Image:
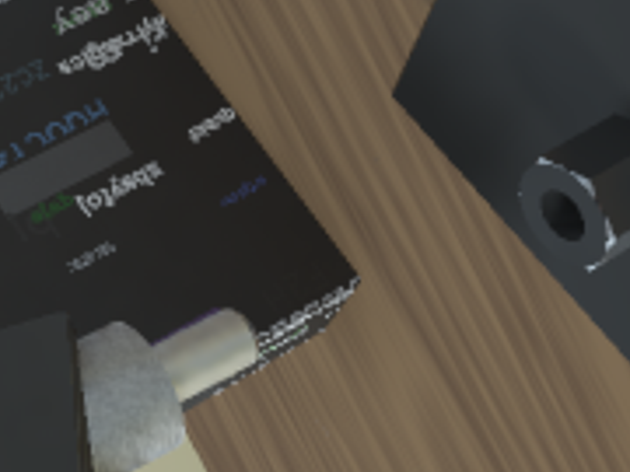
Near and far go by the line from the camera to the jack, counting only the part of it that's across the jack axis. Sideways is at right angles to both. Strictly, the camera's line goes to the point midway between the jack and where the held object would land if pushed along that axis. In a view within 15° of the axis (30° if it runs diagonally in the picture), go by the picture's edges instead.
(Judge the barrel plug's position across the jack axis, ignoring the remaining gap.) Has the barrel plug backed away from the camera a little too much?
No

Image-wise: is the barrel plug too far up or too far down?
Too far up

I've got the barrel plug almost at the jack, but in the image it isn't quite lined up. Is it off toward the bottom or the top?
top

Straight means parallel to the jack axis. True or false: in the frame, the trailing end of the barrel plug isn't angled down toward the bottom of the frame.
True

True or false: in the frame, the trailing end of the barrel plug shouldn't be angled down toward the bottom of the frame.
False

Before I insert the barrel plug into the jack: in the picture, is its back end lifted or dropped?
Lifted
